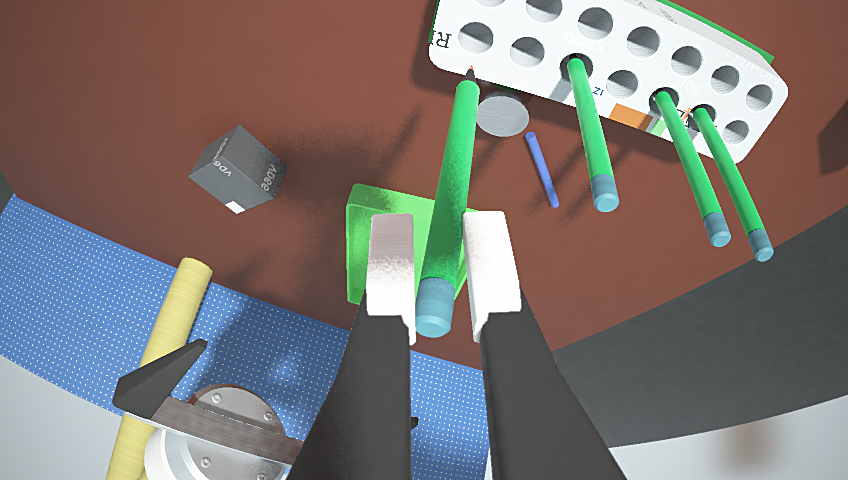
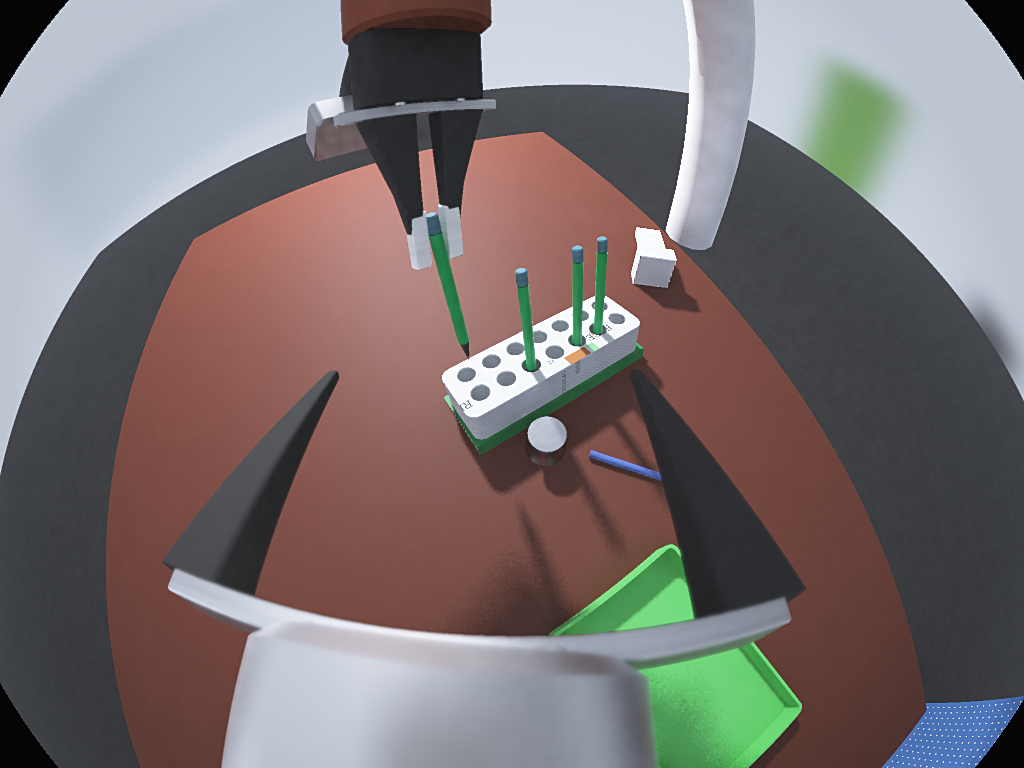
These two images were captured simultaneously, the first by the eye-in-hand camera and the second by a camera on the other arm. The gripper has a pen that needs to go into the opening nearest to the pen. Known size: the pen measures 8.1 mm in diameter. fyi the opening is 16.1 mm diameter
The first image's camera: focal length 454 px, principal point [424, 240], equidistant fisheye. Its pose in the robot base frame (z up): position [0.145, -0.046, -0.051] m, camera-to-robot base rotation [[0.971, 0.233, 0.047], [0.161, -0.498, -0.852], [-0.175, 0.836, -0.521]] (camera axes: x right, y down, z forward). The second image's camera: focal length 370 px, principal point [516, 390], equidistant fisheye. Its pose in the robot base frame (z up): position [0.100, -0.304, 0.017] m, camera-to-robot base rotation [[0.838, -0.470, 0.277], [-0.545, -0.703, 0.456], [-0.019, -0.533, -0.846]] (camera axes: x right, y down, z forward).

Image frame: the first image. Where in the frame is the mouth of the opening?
[475, 38]
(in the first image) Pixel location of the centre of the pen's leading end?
[471, 65]
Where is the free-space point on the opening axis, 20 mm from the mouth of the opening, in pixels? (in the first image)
[473, 57]
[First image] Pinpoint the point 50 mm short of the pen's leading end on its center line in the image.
[460, 142]
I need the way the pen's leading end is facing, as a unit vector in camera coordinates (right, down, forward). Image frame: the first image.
[0.15, -0.75, 0.64]
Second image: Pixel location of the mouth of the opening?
[480, 392]
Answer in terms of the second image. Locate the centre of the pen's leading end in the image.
[469, 359]
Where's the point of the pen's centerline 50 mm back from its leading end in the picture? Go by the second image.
[453, 305]
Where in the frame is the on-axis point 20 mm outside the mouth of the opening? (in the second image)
[475, 375]
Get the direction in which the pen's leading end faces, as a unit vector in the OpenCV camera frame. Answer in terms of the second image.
[0.10, 0.63, 0.77]
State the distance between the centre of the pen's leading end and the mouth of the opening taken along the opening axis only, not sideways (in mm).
34 mm
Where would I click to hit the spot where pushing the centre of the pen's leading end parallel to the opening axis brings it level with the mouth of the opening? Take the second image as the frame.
[477, 390]
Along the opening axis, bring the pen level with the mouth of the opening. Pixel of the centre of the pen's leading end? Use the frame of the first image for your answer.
[476, 32]
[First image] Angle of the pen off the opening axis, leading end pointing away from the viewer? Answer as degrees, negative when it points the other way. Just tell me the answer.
0.0
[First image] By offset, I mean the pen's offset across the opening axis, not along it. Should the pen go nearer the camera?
No
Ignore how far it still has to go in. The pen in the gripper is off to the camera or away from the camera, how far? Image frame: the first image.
To the camera, 3 mm.
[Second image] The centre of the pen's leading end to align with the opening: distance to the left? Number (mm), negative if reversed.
-1
